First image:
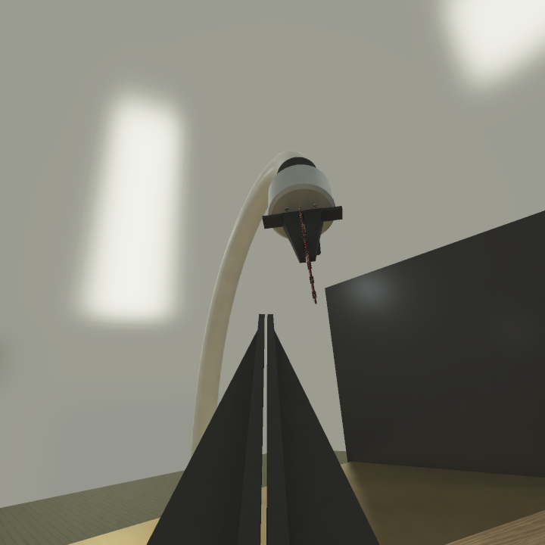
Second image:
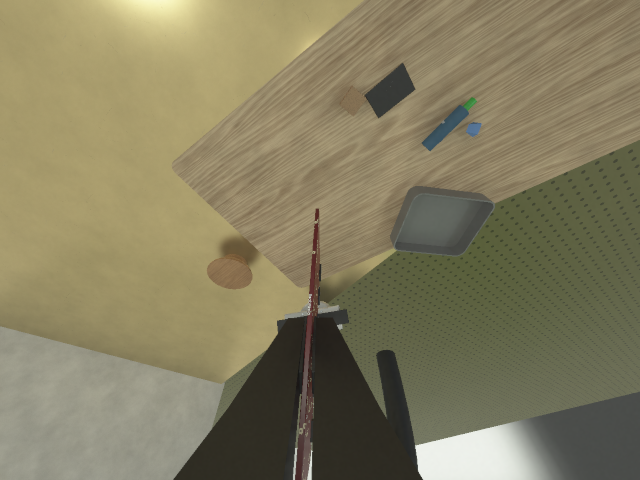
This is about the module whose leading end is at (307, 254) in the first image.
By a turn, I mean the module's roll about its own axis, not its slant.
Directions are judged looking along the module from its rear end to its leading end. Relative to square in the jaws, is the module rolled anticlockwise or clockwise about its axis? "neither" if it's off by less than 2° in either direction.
Clockwise

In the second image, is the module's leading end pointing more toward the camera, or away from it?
Away
